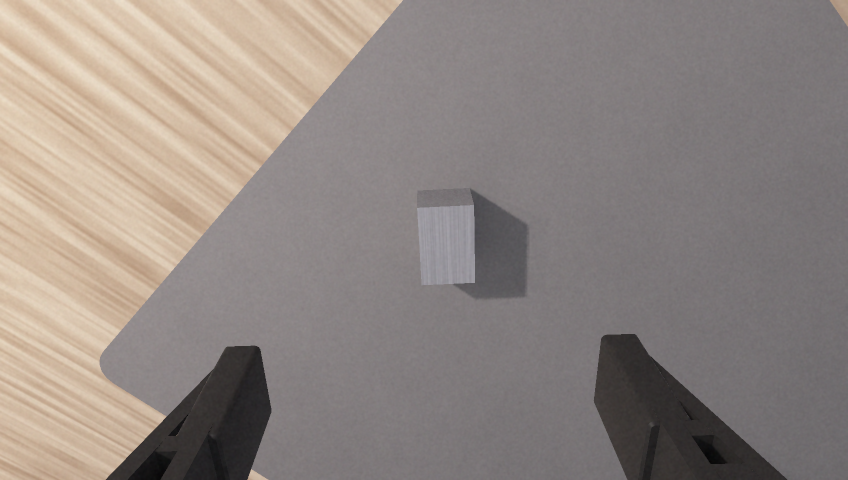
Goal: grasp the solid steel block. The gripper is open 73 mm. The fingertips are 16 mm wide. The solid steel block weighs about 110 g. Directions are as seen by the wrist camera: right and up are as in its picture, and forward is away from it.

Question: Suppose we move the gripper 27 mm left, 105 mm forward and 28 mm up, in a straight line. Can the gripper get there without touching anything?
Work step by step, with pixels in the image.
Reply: Path of the gripper's tip: [431, 374] to [363, 245]
Height above the table: 117 mm to 9 mm
After 102 mm, a finger hits the solid steel block at [474, 269].
Answer: No

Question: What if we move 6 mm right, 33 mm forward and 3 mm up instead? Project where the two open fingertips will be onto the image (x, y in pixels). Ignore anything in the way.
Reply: [321, 338] and [580, 330]
